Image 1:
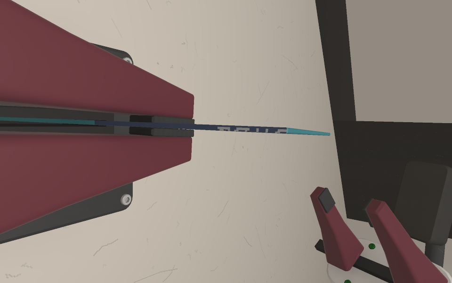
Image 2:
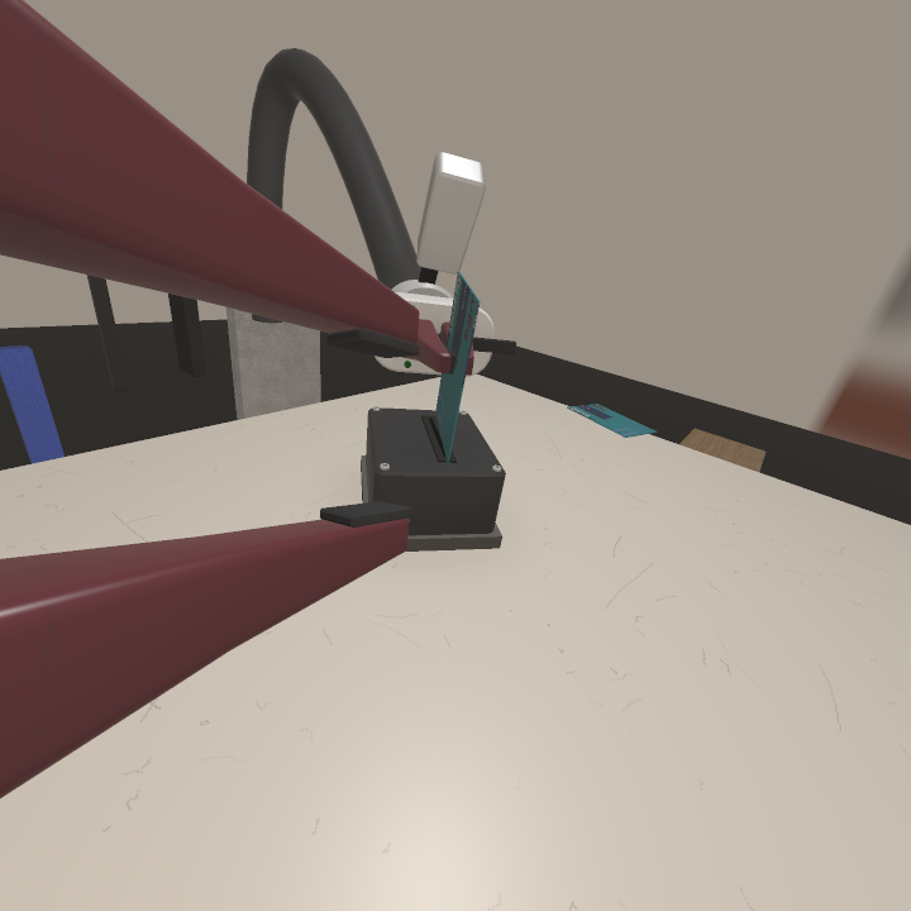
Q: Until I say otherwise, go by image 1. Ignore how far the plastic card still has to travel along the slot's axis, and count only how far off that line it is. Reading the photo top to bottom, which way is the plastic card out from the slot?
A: Toward the top
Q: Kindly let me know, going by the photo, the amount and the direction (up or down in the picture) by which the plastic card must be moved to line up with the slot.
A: Down, 1 mm
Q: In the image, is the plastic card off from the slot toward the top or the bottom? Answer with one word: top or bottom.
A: top
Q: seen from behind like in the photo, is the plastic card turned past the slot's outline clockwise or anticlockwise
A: clockwise
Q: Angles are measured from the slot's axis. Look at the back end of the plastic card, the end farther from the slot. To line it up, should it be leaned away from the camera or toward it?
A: Toward it
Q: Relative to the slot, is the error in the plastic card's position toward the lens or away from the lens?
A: Away from the lens
